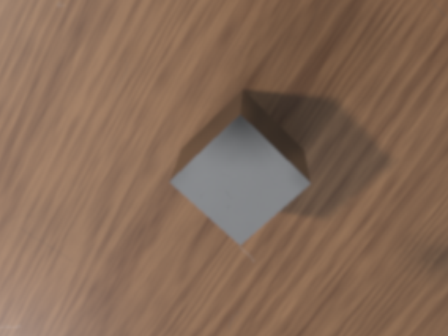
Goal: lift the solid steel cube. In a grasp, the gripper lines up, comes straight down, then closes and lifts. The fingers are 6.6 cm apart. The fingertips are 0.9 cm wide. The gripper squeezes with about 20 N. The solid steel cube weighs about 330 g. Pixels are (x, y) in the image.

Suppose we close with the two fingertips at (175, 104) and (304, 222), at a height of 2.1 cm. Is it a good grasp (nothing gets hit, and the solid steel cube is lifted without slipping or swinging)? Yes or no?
Yes
